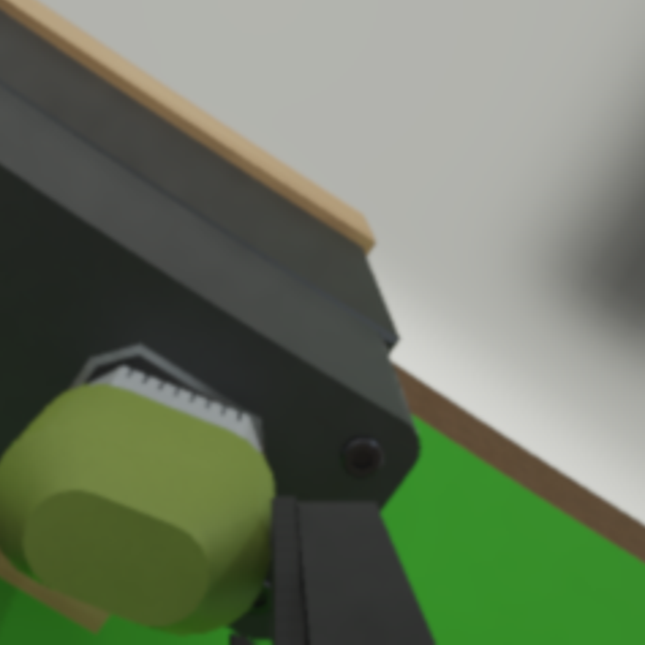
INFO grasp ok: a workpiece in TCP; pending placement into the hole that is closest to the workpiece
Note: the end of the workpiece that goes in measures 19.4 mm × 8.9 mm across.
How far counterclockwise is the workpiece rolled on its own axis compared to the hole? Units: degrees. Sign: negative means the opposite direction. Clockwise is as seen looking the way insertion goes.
12
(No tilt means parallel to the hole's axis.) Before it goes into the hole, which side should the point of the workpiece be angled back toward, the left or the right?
It should be angled back toward the left.
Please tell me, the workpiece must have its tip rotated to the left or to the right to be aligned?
To the left.
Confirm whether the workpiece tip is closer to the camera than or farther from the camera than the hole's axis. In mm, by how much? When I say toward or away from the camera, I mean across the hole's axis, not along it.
0 mm
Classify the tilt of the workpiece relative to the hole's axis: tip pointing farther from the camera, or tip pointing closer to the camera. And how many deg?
Farther, 6°
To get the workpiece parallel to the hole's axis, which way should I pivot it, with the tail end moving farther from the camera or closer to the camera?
Farther
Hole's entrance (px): (172, 423)
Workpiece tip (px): (170, 429)
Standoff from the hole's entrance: 2 mm
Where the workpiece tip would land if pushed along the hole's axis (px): (171, 423)
